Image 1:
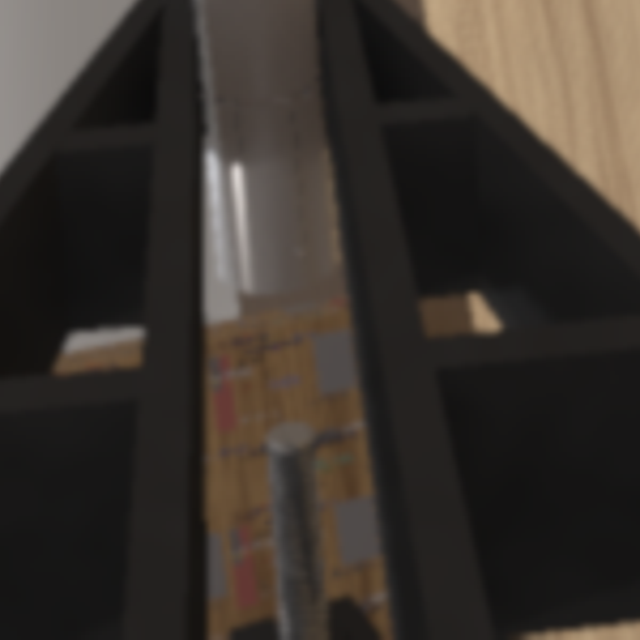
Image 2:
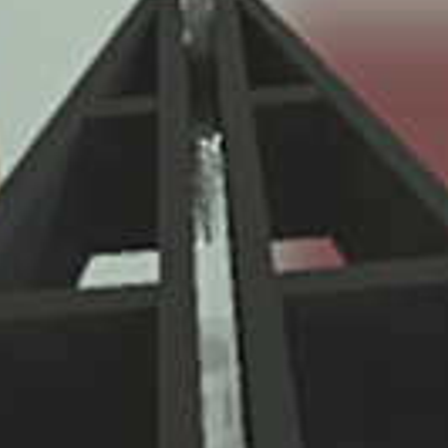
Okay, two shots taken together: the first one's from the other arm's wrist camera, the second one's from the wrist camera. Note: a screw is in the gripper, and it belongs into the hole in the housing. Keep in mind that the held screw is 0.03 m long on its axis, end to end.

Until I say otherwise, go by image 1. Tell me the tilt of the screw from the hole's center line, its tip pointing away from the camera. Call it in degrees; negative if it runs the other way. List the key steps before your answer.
Tip at [290, 433]
10 mm back along its center line: [298, 552]
If it were straight, that would be at [301, 551]
The difference has a component of 0.2 px nearer to the camera
At about 7.62 px/mm, that's 0.2 / 7.62 = 0.0 mm
Its tail end leans asin(0.0 / 10) = 0° that way
Answer: 0
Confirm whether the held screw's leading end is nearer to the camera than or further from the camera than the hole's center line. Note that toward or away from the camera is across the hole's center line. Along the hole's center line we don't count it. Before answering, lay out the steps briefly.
Image 1: tip at [290, 433], hole at [278, 264]
Image 2: tip at [200, 232], hole at [209, 353]
Let g be the gap along the axis, d the offset away from image 1's camera, and s the offset to the right in image 1
s ≈ -0.2 mm
In image 1 it looks 12.8 mm out along the axis: 0.91 g - 0.42 d = 12.8
In image 2 it looks 11.8 mm out along the axis: 0.58 g + 0.8 d - 0.17 s = 11.8
Solving: g = 15.6 mm, d = 3.4 mm
Answer: further
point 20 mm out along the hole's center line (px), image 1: [300, 508]
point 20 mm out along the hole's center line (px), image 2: [205, 230]
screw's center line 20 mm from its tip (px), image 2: [200, 96]
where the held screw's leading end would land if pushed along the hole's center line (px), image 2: [203, 327]
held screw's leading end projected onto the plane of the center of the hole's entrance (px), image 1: [274, 246]
